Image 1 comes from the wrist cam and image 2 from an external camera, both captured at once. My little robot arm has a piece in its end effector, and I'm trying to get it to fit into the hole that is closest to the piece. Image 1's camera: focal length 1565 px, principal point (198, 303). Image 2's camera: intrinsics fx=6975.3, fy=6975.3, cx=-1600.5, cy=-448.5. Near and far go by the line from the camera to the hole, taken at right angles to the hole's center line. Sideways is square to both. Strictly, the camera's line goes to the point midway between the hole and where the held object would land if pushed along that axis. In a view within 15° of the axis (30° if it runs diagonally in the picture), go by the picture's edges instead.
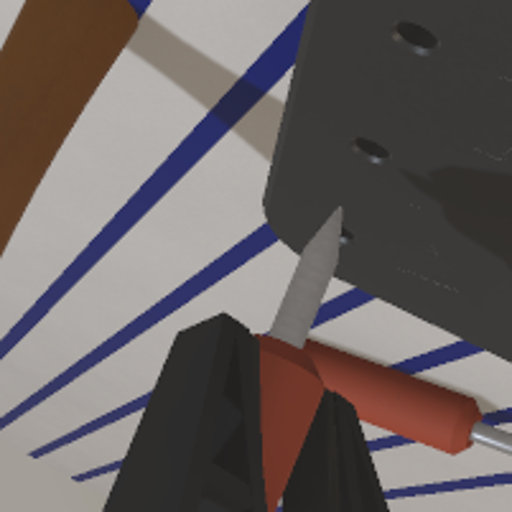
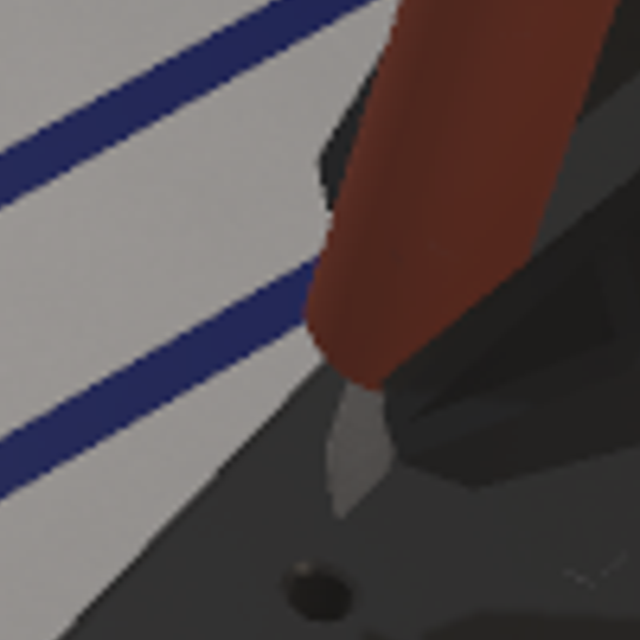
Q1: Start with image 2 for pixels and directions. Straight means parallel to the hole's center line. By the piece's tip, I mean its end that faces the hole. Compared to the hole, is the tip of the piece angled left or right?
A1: Left.

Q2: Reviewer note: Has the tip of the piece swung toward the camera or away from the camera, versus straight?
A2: The tip has swung 3° away from the camera.

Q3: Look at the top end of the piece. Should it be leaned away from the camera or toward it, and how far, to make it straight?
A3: Away from the camera, 3 degrees

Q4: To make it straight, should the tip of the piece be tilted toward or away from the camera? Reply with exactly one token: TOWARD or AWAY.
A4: TOWARD
